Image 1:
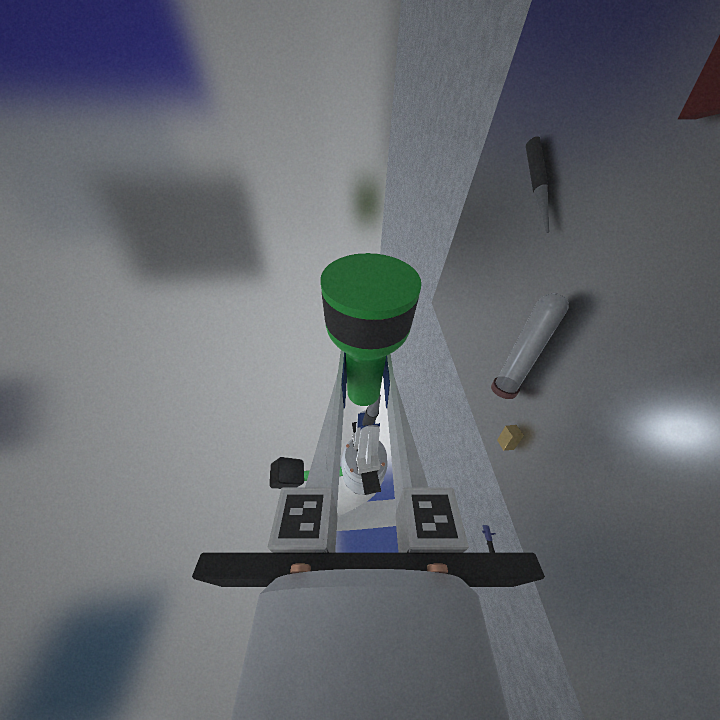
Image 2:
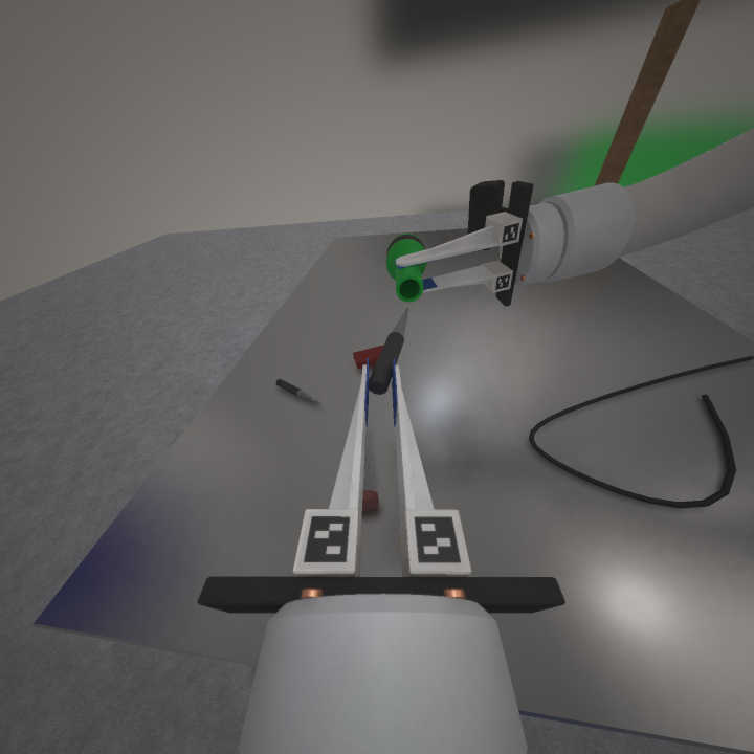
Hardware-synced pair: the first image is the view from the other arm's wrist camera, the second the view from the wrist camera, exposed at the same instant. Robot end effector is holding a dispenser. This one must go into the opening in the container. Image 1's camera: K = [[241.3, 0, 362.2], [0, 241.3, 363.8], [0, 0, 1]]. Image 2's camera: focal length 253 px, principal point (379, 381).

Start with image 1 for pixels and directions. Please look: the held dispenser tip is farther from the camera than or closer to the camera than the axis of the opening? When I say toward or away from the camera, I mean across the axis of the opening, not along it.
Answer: farther
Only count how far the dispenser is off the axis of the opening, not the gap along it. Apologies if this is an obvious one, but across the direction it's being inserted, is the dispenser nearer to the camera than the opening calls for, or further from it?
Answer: further
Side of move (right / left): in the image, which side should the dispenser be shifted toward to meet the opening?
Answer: Left
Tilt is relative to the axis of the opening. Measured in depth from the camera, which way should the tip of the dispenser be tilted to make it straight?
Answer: Away from the camera
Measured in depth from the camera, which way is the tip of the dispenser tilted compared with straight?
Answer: Toward the camera
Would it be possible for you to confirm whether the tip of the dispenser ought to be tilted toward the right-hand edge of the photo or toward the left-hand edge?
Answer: It ought to be tilted toward the left-hand edge.
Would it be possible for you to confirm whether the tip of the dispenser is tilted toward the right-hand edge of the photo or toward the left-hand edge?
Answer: It is tilted toward the right-hand edge.
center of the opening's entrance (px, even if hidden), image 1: (363, 391)
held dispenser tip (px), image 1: (379, 395)
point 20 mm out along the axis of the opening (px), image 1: (362, 405)
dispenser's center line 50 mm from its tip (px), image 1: (372, 412)
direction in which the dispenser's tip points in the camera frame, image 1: [0.07, -0.43, -0.90]
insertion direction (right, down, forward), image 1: [0.03, -0.62, -0.79]
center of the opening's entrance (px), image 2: (409, 289)
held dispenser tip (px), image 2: (407, 309)
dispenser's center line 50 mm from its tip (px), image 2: (394, 341)
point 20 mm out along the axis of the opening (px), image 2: (410, 300)
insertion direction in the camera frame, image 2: [0.04, -0.68, 0.73]
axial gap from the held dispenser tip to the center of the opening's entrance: 9.9 mm
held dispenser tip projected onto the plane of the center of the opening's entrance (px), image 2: (407, 303)
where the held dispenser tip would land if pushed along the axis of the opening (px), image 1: (380, 388)
